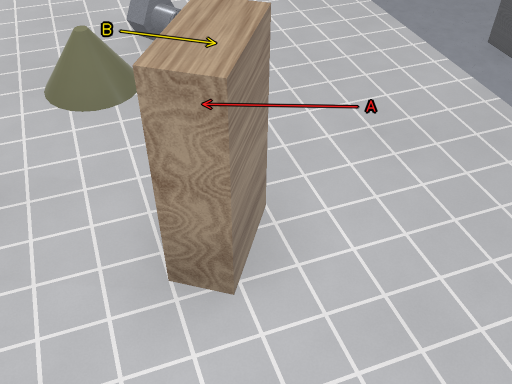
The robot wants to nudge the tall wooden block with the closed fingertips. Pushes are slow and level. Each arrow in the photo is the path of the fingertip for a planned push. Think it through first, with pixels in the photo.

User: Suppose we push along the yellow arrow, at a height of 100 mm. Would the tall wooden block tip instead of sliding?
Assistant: Center of mass: (215, 153)
Path: (120, 31) to (215, 43)
The push is 100 mm up, and the edge of the base is 15 mm past the center of mass.
Tipping takes table friction over about 0.1, and most tables have more.
Answer: Yes.
